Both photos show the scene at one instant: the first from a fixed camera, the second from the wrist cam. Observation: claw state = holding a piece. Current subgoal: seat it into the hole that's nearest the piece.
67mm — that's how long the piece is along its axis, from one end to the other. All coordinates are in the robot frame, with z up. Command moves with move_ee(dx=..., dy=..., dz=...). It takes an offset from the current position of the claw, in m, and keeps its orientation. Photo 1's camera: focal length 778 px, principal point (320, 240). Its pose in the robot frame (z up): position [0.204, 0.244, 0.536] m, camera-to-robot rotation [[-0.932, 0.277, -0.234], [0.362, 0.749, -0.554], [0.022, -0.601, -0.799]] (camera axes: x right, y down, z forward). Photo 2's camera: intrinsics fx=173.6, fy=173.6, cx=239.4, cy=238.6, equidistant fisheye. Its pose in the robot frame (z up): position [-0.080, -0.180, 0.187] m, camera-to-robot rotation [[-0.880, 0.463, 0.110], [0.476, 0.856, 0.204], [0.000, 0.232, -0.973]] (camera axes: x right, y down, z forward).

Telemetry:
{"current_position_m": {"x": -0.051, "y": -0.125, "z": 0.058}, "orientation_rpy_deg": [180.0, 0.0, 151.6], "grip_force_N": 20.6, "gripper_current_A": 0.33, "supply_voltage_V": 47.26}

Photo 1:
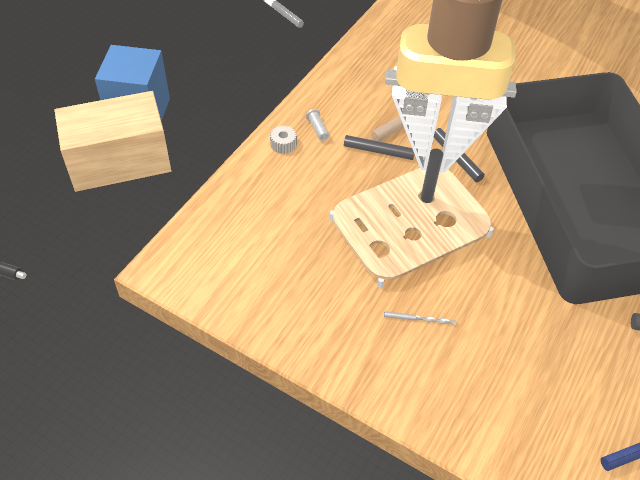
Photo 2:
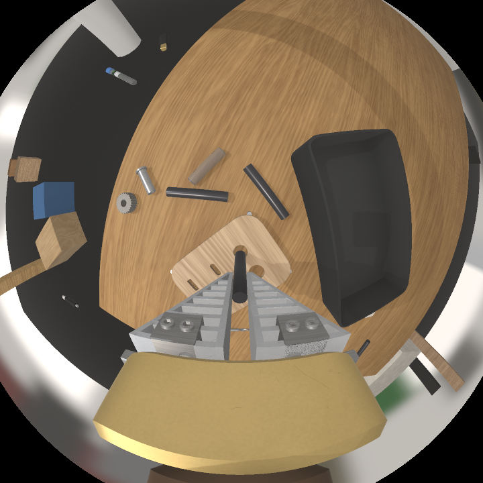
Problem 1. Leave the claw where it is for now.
move_ee(dx=0.000, dy=0.000, dz=0.000)
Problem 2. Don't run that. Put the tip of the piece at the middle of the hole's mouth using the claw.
move_ee(dx=-0.002, dy=-0.002, dz=-0.001)
